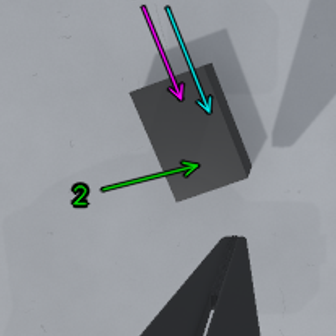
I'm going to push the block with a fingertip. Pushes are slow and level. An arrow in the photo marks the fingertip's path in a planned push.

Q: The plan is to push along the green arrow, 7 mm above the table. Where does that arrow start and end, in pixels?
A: From (102, 189) to (196, 165)

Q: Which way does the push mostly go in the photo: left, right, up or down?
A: right

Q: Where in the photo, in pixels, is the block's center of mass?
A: (194, 131)

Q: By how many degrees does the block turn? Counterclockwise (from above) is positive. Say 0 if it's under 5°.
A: 27
